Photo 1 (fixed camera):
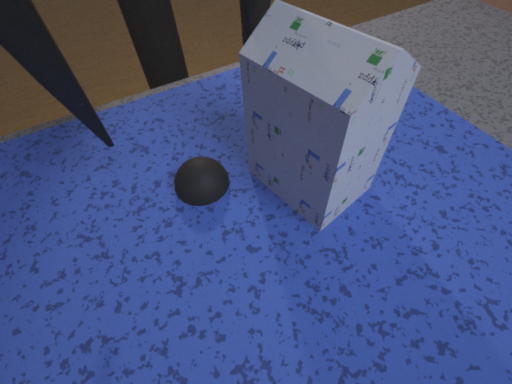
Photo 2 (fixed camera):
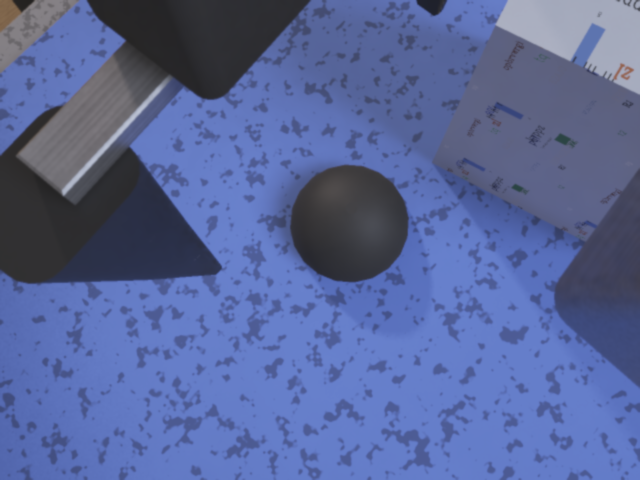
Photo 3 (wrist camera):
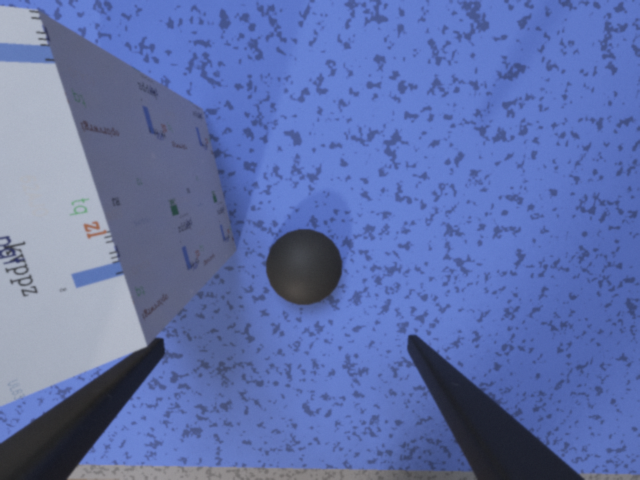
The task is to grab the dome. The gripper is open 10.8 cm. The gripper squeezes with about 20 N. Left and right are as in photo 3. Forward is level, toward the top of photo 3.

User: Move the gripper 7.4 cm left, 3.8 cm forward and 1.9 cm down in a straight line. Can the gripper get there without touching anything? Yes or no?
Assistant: No
